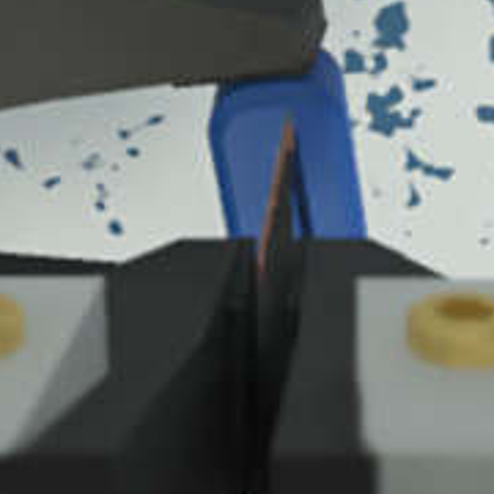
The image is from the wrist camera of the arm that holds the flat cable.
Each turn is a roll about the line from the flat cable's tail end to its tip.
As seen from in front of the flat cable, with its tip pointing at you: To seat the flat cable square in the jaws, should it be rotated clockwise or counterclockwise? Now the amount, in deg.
Clockwise, 12°
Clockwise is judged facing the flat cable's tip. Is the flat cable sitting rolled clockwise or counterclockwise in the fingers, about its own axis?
Counterclockwise
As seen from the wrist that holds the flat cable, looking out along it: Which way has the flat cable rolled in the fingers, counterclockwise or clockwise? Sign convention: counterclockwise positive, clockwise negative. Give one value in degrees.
-12
